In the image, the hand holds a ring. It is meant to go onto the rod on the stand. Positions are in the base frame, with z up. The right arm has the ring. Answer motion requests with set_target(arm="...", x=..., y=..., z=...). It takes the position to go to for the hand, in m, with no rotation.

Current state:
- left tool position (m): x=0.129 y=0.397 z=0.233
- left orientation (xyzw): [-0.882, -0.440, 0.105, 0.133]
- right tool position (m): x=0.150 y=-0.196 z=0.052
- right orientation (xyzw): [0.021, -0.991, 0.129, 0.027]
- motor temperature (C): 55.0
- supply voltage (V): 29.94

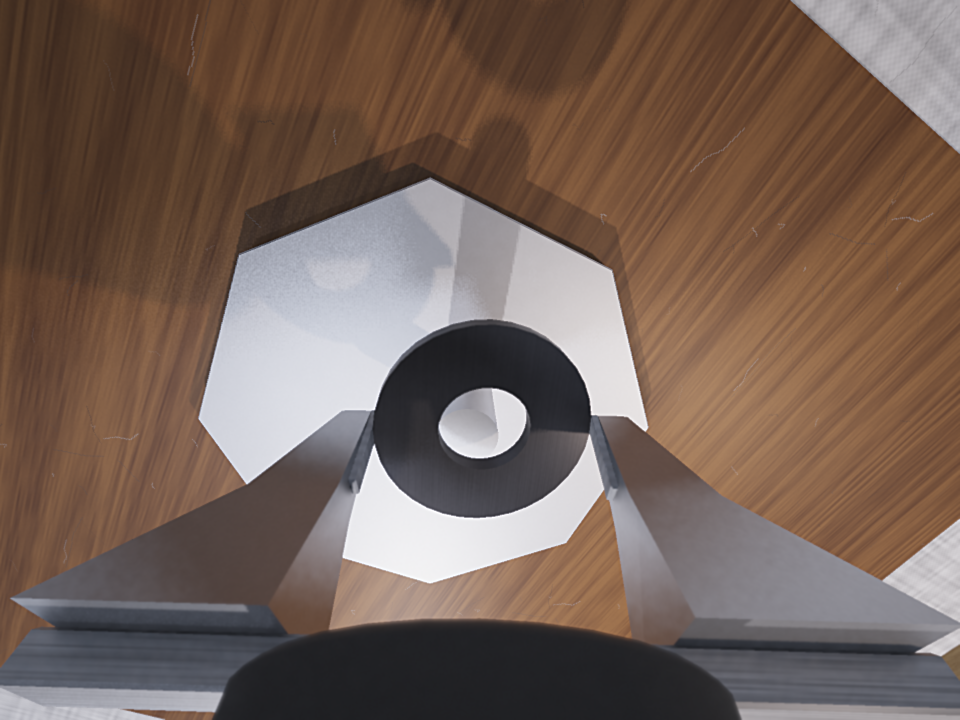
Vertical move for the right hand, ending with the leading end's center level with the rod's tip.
set_target(arm="right", x=0.150, y=-0.196, z=0.040)
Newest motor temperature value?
55.0 C
